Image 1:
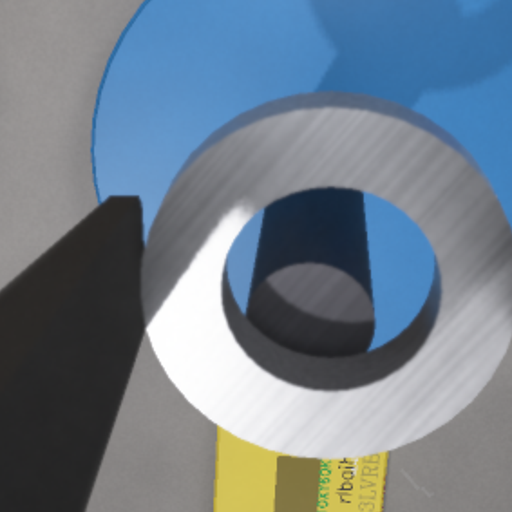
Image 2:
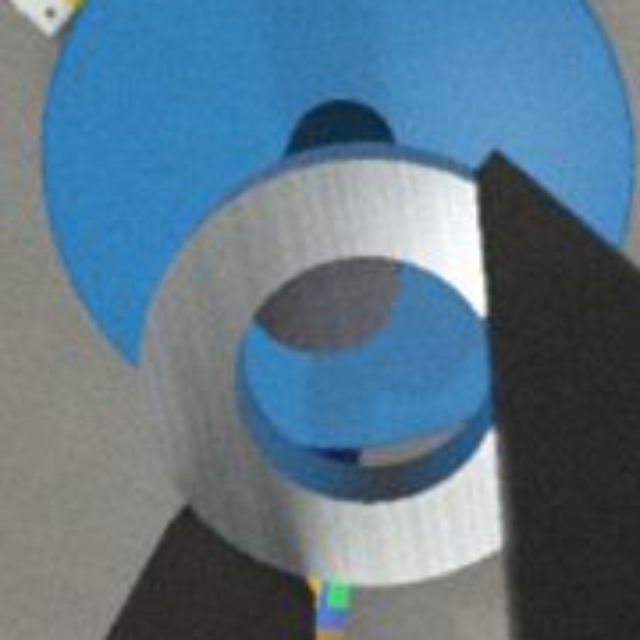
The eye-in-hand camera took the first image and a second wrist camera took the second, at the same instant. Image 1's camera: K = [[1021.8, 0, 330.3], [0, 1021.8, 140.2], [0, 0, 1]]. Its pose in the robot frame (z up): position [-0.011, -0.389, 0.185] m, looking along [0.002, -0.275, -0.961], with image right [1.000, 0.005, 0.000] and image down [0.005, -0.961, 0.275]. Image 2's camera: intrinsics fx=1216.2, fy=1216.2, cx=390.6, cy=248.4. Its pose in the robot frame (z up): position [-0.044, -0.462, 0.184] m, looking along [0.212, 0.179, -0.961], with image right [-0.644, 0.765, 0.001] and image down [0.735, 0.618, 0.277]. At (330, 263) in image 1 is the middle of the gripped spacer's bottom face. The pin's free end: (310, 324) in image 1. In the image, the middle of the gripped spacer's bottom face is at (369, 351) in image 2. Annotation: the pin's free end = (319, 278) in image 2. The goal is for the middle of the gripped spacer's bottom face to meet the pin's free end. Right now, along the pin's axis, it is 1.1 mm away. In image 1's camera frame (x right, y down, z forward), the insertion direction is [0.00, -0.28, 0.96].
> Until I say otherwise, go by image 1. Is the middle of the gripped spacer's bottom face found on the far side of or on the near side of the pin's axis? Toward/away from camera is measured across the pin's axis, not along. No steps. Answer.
Near side
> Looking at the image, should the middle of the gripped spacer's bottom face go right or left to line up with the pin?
Left
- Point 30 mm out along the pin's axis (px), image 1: (303, 468)
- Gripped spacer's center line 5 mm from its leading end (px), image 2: (368, 371)
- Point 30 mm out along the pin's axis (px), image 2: (297, 400)
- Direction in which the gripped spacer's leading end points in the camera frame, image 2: [0.00, -0.28, 0.96]
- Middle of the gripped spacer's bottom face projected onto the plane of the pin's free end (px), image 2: (369, 348)
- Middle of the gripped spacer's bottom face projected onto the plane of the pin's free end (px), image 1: (330, 260)
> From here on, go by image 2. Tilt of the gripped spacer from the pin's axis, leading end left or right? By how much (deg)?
0°
